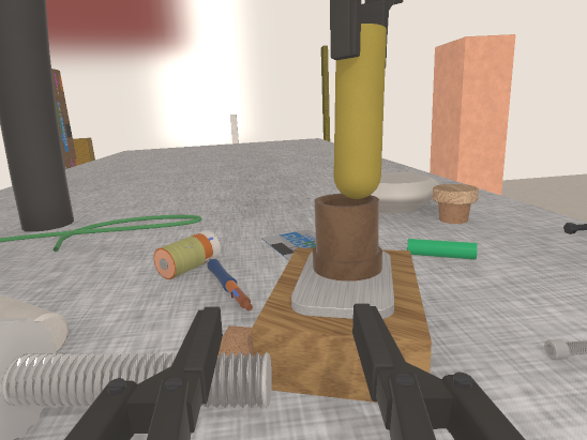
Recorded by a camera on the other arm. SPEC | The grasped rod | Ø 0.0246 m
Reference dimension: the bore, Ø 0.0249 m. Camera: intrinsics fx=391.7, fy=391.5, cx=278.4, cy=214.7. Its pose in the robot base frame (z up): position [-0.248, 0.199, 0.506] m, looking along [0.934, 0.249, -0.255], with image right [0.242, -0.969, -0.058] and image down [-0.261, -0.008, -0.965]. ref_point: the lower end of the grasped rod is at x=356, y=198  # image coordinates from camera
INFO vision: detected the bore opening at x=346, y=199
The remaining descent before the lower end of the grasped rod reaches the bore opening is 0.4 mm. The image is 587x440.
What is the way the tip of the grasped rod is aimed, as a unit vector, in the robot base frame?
[-0.11, 0.03, -0.99]
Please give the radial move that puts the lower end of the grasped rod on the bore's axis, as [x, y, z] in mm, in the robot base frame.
[-1.1, 5.4, 0.0]
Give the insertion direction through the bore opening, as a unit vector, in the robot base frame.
[0.00, 0.00, -1.00]
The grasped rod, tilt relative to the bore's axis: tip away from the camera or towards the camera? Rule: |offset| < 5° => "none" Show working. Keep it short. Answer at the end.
If it were straight, the grasped rod would be seen about 77° from end-on
It's seen about 84° from end-on
Its rear end leans 84 - 77 = 7° away from the camera, so its tip points towards the camera
Answer: Towards
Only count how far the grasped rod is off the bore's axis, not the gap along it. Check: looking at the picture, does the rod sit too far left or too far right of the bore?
Too far right
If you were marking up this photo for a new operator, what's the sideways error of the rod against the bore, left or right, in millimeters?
Right, 5.5 mm
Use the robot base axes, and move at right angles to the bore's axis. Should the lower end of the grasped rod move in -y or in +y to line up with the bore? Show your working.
Move right ≈ -5.5 mm, along [0.07, -1.00, 0.00]
Move away from the camera ≈ -0.7 mm, along [1.00, 0.07, 0.00]
y: -5.5 × -1.0 + -0.7 × 0.07 = 5.5 mm
Answer: +y
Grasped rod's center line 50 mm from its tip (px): x=359, y=101
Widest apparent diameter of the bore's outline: 47 px
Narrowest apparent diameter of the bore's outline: 10 px
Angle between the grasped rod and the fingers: 0°
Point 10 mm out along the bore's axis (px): x=345, y=181
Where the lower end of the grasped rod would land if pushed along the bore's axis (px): x=356, y=199
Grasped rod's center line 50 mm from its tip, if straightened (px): x=355, y=100
